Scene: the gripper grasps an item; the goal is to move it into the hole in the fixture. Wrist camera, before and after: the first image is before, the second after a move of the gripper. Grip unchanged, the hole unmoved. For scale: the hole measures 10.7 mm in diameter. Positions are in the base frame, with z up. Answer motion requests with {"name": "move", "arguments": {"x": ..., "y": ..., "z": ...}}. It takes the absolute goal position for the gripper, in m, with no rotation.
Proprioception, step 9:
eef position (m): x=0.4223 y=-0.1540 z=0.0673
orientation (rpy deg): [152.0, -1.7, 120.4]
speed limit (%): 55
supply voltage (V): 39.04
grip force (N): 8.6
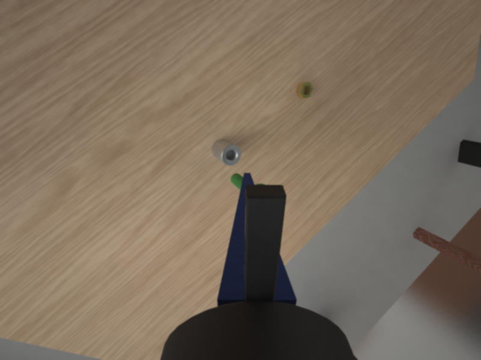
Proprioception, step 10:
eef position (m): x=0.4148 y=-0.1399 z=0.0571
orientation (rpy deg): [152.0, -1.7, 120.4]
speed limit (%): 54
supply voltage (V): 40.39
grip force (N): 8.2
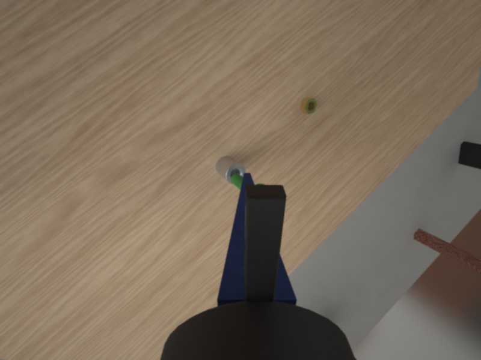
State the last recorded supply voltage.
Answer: 40.39 V
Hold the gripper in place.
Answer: {"name": "move", "arguments": {"x": 0.4148, "y": -0.1399, "z": 0.0571}}
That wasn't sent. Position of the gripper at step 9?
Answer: x=0.4223 y=-0.1540 z=0.0673
